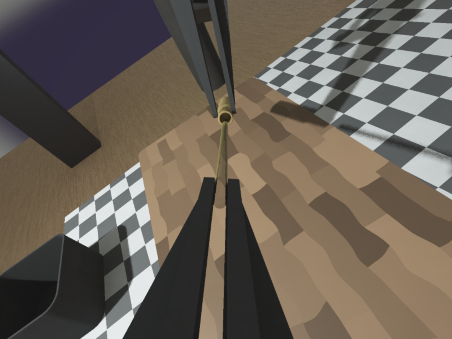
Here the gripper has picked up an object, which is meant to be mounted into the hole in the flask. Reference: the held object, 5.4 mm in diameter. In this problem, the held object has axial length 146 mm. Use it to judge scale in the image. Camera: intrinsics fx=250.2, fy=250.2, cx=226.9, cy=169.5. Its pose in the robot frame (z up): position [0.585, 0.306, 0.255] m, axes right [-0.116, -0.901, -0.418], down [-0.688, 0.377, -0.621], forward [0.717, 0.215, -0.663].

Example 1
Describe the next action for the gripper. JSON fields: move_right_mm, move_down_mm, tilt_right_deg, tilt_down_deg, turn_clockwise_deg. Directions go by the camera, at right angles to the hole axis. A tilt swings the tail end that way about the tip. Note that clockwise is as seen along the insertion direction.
{"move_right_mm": 0.0, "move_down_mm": -1.4, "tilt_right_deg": 0, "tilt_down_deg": 0, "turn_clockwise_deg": 0}
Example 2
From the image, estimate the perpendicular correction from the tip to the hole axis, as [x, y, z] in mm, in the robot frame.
[0.5, -0.6, 1.2]
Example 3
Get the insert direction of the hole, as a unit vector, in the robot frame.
[0.92, 0.06, -0.39]
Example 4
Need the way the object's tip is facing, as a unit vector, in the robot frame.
[0.92, 0.06, -0.39]
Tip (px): (225, 124)
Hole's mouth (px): (225, 118)
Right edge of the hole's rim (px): (231, 118)
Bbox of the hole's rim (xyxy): [219, 112, 231, 124]
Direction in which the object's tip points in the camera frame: [0.01, -0.37, 0.93]
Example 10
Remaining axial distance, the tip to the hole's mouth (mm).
Hard to tell from nearly end-on: probably 13 to 39 mm. A look from the side would help.
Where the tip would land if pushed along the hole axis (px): (225, 120)
